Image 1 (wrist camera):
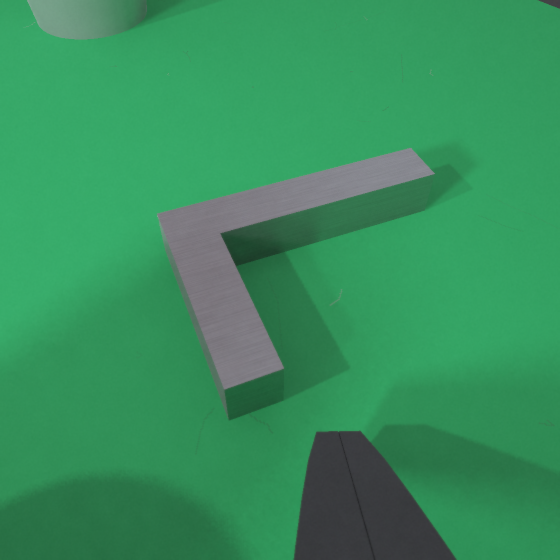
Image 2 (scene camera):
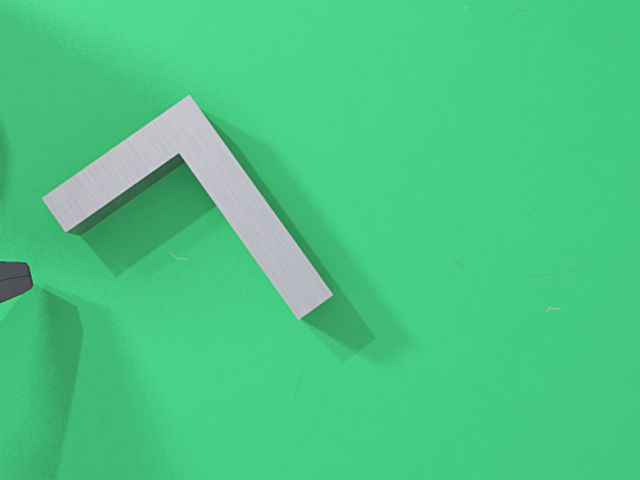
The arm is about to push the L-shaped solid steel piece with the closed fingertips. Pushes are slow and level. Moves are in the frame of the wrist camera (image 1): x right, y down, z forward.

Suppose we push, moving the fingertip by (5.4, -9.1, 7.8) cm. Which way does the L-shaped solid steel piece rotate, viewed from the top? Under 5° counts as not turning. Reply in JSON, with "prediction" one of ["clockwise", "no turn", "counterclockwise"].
{"prediction": "no turn"}
